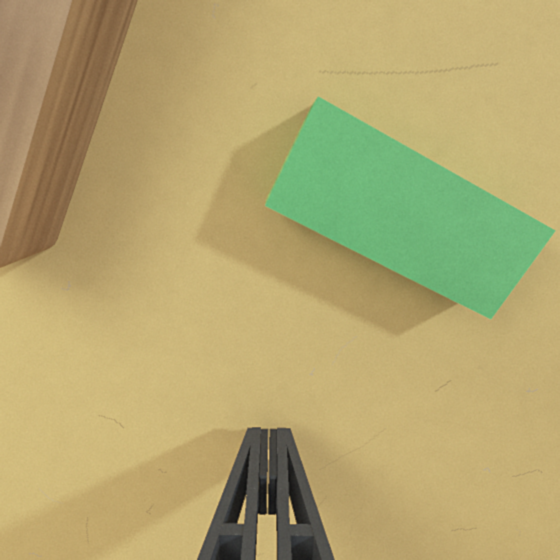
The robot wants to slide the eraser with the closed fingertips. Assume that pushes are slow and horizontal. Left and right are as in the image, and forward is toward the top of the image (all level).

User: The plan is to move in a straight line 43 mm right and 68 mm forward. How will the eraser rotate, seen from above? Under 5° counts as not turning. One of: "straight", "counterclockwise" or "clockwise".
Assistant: counterclockwise
